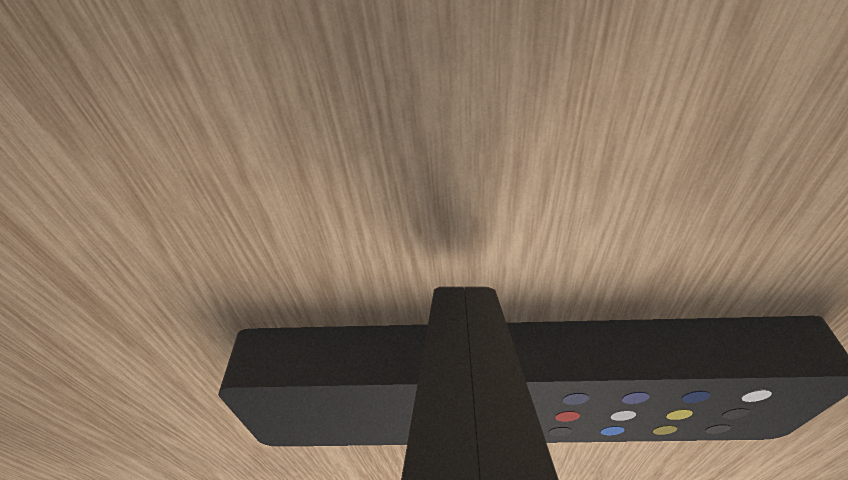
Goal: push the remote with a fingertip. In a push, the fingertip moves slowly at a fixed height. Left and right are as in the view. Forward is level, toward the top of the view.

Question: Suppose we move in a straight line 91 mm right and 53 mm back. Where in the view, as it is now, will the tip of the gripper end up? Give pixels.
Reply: (739, 395)

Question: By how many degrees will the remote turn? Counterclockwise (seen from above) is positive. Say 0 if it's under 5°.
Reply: -18

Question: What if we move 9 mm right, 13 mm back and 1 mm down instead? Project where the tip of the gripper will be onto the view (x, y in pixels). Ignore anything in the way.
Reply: (495, 323)

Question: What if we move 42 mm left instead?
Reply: (277, 296)

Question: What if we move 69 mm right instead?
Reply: (762, 296)

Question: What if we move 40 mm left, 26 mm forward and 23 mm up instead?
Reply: (222, 321)
